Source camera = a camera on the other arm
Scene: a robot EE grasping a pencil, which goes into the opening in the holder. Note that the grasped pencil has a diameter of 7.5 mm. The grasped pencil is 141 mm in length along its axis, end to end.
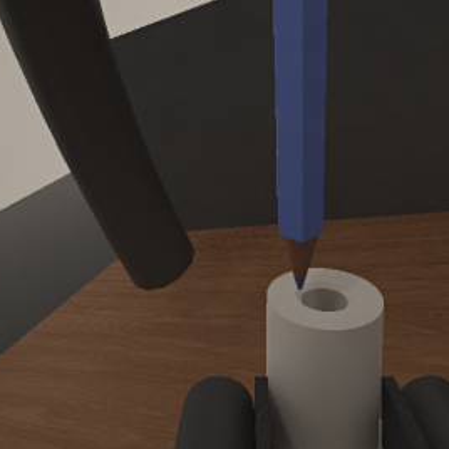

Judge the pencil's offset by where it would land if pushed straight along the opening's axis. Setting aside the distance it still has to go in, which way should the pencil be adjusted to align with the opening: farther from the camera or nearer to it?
Farther
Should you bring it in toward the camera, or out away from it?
Out away from it
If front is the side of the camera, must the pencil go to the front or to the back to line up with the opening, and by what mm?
To the back, 5.4 mm.
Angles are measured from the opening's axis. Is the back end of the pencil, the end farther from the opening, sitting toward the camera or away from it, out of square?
Toward the camera
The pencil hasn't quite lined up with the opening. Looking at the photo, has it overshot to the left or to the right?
It has overshot to the left.
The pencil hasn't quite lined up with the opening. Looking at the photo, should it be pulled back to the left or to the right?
It should be pulled back to the right.
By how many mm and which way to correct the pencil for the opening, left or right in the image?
4.1 mm right
